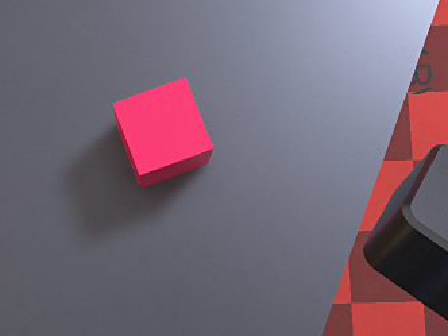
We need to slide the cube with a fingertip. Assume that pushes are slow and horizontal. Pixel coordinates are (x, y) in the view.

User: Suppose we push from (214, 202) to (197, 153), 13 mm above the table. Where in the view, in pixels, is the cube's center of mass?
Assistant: (162, 134)

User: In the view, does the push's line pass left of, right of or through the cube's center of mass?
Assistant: Right of it

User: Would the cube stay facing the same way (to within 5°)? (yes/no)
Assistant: no
